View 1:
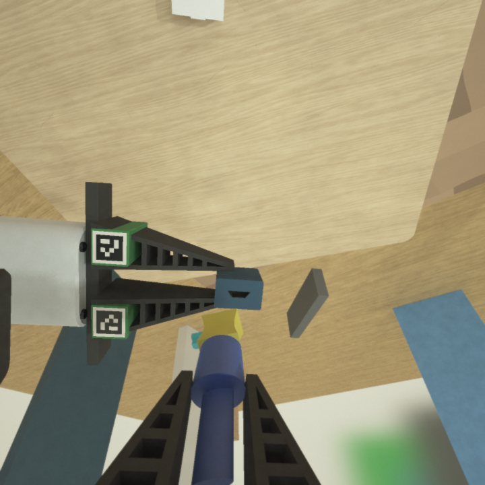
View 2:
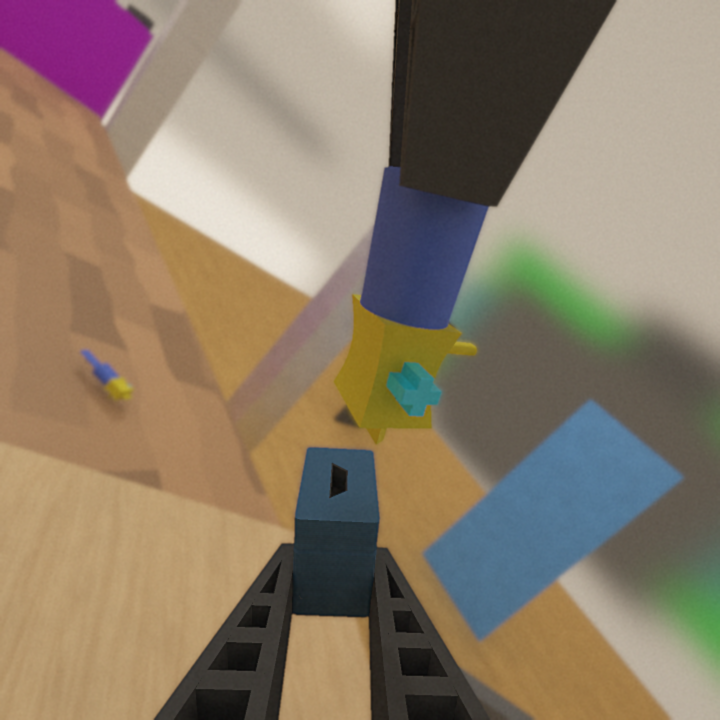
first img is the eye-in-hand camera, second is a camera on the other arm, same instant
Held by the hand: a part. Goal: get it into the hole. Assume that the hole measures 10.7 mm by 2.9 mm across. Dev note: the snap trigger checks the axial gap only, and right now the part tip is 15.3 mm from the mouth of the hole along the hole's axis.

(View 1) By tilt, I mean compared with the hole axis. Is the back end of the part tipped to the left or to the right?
left
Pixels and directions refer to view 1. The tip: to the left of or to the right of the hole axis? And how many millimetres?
left, 7.8 mm
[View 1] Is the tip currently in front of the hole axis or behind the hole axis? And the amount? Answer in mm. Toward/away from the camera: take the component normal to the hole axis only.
behind, 4.0 mm
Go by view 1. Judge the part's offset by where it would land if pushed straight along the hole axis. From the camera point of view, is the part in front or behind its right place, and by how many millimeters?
Behind, 4.0 mm
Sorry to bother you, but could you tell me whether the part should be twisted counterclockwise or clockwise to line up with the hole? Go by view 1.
Clockwise
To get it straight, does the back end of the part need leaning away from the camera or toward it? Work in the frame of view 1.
Toward the camera
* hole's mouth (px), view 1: (238, 294)
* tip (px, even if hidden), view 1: (223, 317)
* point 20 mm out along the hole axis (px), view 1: (241, 311)
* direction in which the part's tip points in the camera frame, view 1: [-0.03, -0.31, 0.95]
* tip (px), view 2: (372, 431)
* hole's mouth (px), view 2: (339, 479)
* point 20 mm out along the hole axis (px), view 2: (345, 387)
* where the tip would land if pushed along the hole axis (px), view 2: (365, 505)
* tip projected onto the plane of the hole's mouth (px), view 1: (223, 303)
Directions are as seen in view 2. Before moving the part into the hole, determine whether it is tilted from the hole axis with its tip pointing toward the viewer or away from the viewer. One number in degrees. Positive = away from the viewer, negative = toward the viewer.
1
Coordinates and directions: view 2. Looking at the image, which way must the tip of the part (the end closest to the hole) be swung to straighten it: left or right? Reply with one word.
right
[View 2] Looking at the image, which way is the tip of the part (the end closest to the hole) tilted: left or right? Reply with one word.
left
